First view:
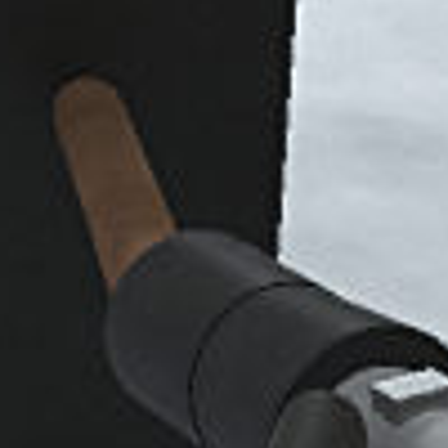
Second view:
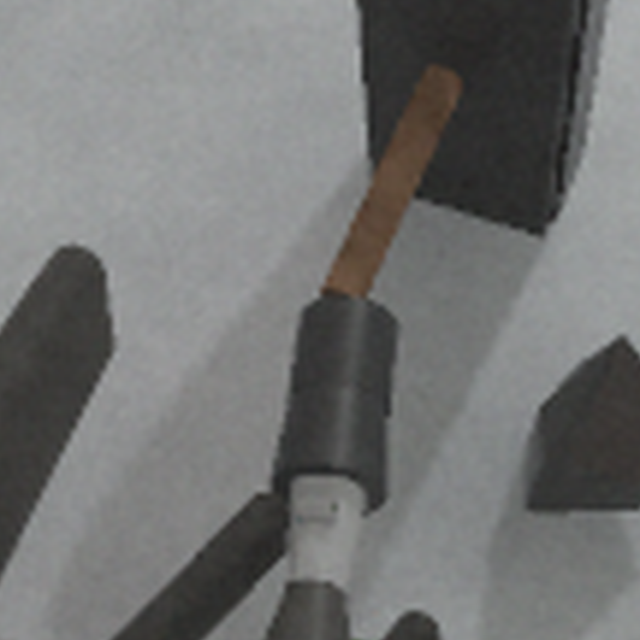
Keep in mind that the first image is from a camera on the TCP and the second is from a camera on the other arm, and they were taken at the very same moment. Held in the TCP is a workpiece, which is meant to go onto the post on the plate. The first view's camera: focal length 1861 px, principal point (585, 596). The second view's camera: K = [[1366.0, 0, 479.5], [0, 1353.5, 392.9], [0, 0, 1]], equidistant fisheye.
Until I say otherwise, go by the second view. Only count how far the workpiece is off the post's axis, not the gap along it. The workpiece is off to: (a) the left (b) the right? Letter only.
b
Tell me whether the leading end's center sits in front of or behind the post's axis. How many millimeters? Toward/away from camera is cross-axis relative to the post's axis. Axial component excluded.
behind, 0.5 mm
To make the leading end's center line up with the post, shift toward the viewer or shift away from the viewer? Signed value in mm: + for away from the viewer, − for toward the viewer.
-0.5
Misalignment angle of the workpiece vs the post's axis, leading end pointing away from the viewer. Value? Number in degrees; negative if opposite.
+11
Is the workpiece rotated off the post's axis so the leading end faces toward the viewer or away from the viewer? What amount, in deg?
away, 11°
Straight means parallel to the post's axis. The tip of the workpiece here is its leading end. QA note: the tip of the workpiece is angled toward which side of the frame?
Left
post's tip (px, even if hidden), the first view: (158, 297)
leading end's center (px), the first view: (193, 322)
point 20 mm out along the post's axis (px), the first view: (191, 384)
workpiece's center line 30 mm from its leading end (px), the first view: (339, 416)
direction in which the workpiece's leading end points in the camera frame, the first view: [-0.59, -0.39, 0.70]
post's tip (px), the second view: (340, 301)
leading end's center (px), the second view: (349, 323)
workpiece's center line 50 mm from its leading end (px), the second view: (319, 561)
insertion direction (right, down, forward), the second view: [0.33, -0.86, 0.39]
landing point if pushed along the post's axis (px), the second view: (355, 309)
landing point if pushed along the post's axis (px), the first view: (187, 309)
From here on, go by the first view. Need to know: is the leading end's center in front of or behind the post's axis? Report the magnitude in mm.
behind, 2.3 mm
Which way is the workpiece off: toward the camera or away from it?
Away from the camera, 2.3 mm.
